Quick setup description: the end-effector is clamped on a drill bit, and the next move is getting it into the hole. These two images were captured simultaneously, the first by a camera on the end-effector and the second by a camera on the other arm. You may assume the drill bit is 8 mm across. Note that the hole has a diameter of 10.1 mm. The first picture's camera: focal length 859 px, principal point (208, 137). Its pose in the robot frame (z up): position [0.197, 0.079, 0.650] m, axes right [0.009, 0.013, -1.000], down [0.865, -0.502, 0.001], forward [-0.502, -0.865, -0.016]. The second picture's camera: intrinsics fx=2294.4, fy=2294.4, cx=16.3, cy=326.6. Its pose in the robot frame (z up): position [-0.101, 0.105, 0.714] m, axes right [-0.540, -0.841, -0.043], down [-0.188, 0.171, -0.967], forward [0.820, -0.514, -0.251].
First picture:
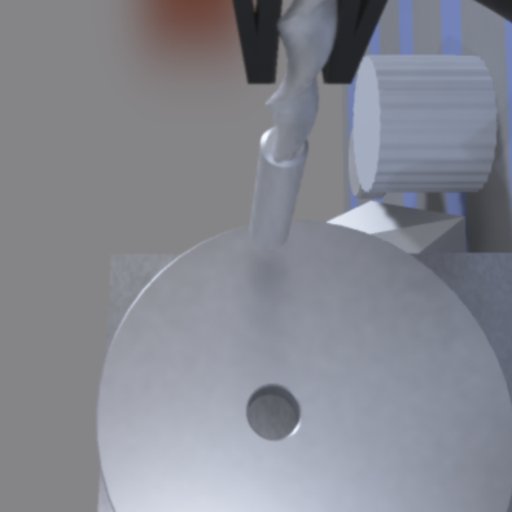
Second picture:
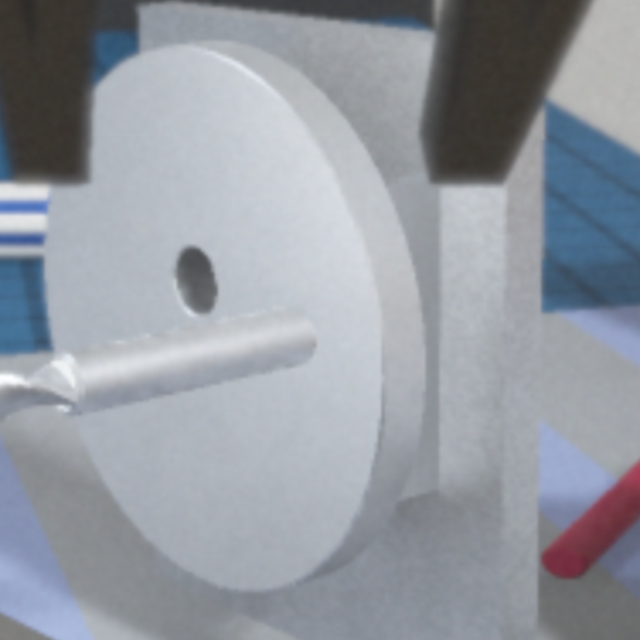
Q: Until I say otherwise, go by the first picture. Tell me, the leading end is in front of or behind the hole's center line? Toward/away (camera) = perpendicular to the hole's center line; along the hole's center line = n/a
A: Behind

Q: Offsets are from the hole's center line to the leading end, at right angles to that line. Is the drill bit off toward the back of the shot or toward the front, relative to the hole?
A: Toward the back

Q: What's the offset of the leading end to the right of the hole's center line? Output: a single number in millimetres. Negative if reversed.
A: -9

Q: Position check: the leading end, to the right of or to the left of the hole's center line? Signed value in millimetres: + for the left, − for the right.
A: 9

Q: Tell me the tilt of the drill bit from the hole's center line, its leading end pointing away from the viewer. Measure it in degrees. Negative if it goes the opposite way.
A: 1

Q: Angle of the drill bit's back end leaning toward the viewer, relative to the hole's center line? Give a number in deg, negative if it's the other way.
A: 1
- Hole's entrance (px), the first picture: (274, 411)
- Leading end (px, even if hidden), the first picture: (268, 233)
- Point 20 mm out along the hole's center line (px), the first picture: (283, 384)
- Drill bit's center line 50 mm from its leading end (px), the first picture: (292, 104)
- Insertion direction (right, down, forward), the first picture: [-0.01, 0.51, 0.86]
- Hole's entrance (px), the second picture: (194, 281)
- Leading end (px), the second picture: (301, 334)
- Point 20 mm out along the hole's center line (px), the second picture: (81, 304)
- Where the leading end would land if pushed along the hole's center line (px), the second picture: (348, 323)
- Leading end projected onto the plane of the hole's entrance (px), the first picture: (265, 249)

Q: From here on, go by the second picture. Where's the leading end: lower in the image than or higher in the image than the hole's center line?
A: Lower

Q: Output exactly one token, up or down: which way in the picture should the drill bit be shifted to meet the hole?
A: up
